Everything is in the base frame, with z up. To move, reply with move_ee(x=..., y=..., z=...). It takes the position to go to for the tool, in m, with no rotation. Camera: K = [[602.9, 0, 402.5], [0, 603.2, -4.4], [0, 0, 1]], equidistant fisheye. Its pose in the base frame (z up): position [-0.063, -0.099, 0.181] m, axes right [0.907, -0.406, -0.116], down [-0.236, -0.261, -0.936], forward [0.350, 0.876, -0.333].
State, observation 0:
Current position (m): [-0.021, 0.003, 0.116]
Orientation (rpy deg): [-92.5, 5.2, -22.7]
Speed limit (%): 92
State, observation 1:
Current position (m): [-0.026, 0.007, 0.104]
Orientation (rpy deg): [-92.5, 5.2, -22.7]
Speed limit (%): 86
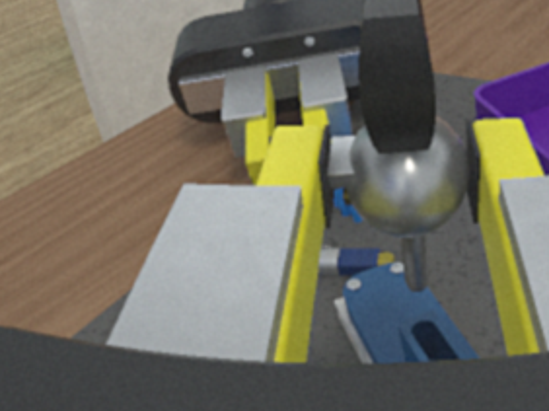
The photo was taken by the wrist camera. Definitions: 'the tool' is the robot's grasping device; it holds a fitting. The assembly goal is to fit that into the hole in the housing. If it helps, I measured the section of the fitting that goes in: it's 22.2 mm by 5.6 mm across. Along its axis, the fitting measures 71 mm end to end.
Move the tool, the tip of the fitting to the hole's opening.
move_ee(x=-0.026, y=0.000, z=0.077)

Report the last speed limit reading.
86%
